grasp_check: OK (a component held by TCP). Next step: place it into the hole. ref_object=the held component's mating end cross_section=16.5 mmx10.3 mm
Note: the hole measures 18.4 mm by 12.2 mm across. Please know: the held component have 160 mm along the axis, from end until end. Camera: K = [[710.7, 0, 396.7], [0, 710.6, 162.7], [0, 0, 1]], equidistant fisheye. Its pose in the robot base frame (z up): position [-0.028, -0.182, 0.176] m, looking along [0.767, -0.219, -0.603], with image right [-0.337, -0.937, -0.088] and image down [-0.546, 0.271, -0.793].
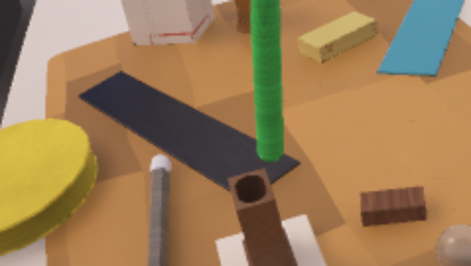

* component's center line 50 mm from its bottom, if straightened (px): (246, 46)
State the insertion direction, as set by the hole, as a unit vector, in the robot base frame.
[0.00, 0.00, -1.00]
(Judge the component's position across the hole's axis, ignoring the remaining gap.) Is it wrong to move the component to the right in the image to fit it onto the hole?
Yes
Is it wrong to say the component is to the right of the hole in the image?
No
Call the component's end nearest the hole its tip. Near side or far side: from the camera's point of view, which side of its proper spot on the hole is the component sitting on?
Far side
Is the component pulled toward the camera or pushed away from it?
pushed
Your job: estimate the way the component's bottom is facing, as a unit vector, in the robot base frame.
[0.01, 0.15, -0.99]
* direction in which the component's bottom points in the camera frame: [-0.06, 0.82, 0.57]
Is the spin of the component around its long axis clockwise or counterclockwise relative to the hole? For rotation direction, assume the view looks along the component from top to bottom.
clockwise
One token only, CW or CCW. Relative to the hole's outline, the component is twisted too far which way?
CW
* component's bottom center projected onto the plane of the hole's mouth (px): (275, 172)
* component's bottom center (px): (271, 155)
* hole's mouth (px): (250, 188)
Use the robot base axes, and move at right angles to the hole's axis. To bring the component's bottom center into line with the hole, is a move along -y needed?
no
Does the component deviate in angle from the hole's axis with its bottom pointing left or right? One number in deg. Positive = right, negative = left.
-9
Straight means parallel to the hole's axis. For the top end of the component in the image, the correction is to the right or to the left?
left
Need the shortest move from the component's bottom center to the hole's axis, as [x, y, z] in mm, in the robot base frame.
[-5.9, 11.7, 0.0]
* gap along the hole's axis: 8.5 mm
